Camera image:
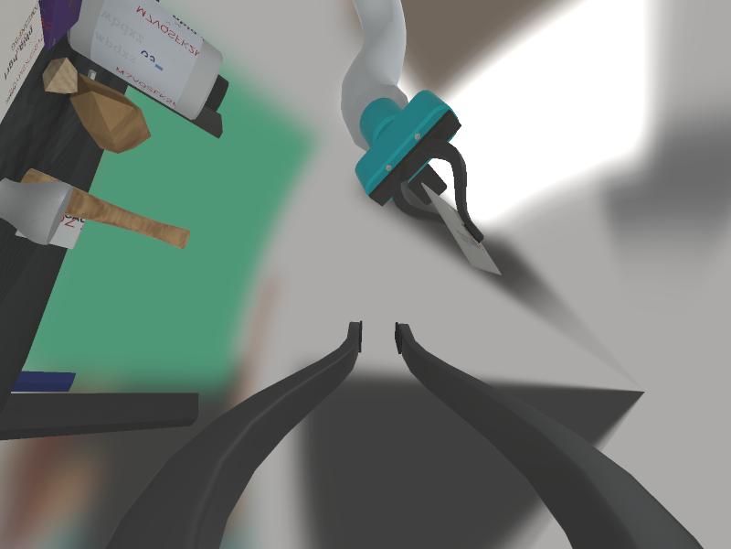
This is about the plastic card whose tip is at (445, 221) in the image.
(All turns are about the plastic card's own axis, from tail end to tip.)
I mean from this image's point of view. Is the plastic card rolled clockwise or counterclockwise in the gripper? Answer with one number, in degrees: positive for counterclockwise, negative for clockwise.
-7
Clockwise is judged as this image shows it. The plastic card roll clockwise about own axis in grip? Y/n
Yes
